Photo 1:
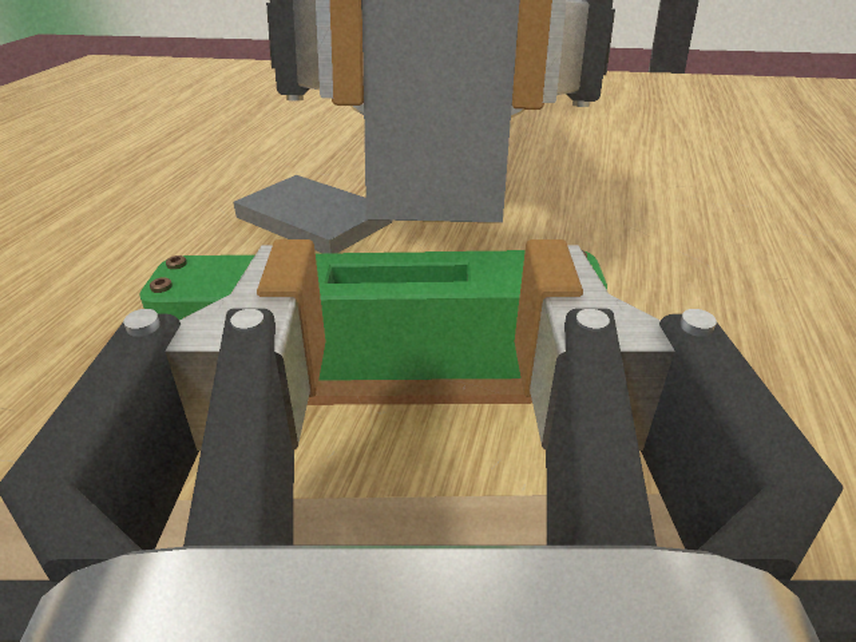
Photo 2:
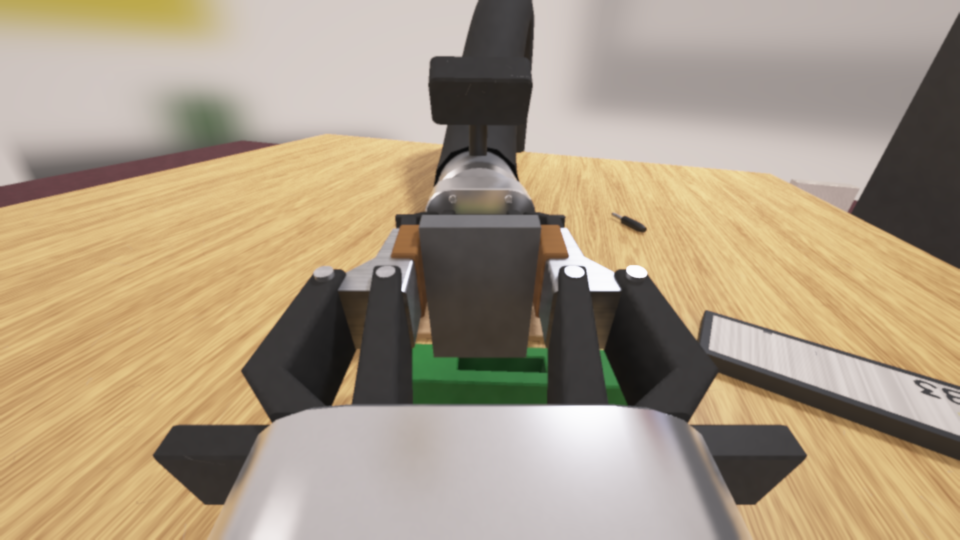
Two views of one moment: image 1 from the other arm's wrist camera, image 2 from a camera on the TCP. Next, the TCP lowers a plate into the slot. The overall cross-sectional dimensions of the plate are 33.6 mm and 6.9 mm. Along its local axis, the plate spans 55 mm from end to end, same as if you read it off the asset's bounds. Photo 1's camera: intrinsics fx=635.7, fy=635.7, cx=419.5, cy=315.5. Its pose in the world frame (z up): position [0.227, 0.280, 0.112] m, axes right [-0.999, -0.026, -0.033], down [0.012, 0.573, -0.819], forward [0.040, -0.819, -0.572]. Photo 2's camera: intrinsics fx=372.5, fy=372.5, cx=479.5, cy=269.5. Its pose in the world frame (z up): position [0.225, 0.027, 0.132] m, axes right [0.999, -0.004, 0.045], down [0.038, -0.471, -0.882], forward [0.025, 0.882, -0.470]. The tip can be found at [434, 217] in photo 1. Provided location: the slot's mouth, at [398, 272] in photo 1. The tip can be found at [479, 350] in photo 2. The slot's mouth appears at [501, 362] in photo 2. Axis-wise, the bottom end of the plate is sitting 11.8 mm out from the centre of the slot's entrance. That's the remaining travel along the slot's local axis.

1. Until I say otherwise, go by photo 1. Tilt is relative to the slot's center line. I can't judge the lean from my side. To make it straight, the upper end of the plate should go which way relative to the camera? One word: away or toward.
toward
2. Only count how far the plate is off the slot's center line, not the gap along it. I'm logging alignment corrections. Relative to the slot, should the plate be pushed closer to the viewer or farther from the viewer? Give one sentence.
It should be pushed closer to the viewer.
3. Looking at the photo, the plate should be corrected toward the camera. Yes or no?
Yes
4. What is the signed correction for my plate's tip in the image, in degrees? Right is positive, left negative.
3°
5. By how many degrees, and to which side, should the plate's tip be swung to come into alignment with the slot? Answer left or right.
3 degrees, right
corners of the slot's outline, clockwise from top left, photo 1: [331, 265], [467, 262], [468, 280], [326, 282]
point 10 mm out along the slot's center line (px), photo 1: [395, 237]
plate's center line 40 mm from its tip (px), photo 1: [439, 44]
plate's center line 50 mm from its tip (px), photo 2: [479, 236]
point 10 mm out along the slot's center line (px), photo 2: [503, 343]
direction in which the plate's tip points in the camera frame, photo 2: [0.00, 0.79, 0.61]
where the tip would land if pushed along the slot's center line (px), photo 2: [478, 374]
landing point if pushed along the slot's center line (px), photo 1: [435, 258]
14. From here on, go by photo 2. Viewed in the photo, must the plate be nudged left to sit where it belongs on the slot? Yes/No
No
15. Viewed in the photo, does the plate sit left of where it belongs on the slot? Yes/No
Yes
